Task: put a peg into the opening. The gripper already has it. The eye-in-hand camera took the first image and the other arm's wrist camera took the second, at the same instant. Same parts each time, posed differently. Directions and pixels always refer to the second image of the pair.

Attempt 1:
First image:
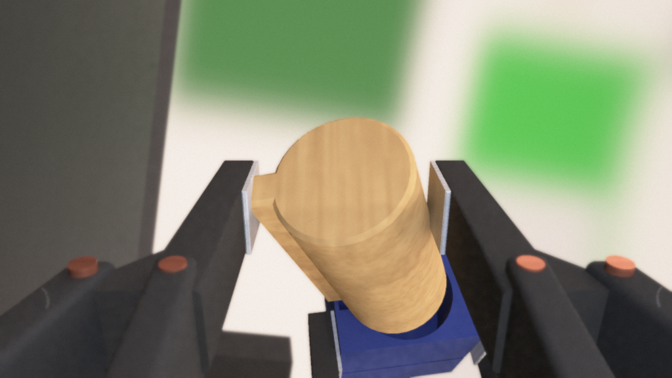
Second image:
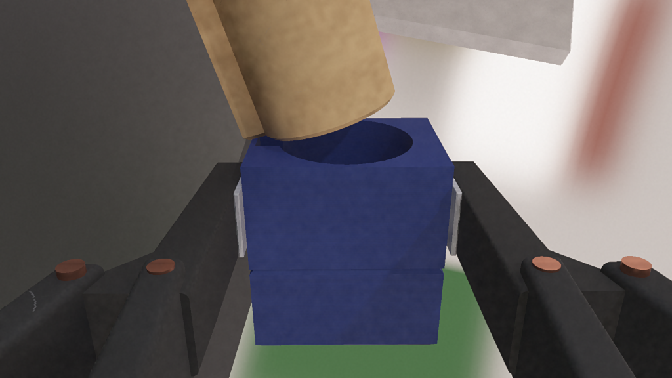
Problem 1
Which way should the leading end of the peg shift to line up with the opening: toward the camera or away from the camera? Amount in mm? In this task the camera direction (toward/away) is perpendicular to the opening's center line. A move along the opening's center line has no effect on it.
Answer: 0.2 mm toward
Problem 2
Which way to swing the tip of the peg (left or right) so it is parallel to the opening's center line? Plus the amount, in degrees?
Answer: 18 deg left
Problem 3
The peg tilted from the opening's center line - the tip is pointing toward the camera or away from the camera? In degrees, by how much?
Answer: 1 deg toward
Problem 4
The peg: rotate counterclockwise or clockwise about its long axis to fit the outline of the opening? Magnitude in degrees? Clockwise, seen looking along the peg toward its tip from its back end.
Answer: 8 deg counterclockwise
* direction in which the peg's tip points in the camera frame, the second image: [0.31, 0.87, 0.38]
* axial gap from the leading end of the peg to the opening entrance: 7.2 mm

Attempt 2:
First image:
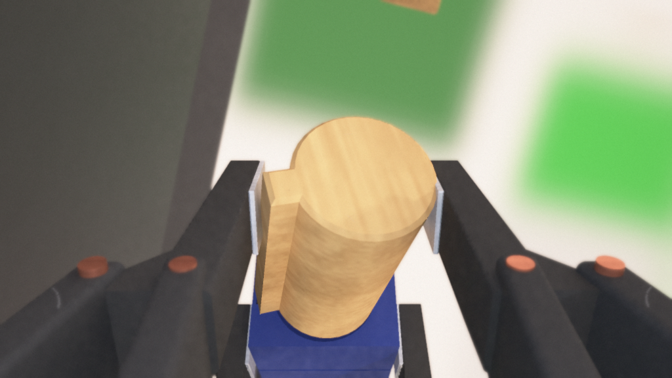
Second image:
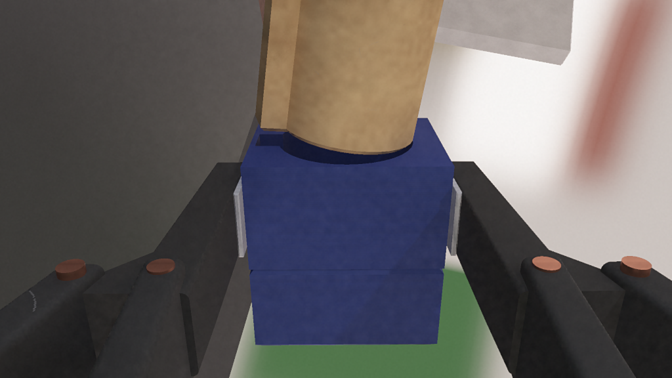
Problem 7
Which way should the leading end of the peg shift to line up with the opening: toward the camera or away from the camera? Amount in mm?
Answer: 0.0 mm
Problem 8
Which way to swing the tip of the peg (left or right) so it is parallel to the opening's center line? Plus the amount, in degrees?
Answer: 9 deg right
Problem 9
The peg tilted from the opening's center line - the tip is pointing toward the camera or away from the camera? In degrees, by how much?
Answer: 0 deg
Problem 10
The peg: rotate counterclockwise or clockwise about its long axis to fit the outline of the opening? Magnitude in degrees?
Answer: 16 deg clockwise
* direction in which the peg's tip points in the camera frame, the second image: [-0.15, 0.89, 0.42]
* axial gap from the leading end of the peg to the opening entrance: 2.7 mm

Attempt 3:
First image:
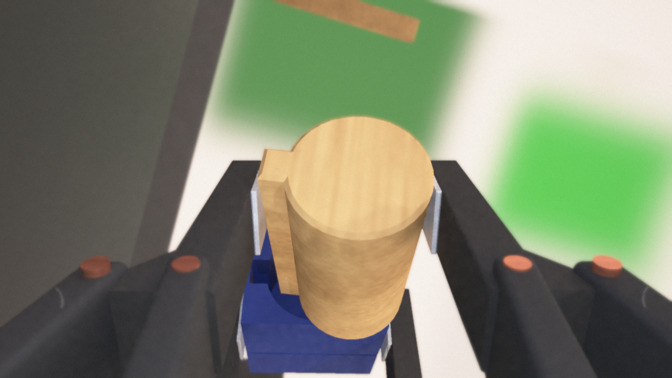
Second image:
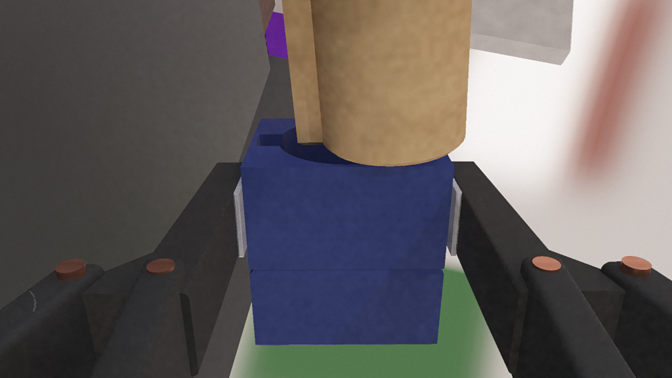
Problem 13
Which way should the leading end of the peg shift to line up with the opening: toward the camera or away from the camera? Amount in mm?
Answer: 7.0 mm away
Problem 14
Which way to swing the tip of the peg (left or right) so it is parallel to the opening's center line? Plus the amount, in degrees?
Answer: 4 deg left
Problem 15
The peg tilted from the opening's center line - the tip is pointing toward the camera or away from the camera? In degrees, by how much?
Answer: 3 deg away
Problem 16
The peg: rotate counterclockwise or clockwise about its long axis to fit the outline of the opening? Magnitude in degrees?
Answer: 7 deg counterclockwise
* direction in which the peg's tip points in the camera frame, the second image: [0.07, 0.88, 0.46]
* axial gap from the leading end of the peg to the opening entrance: 3.1 mm
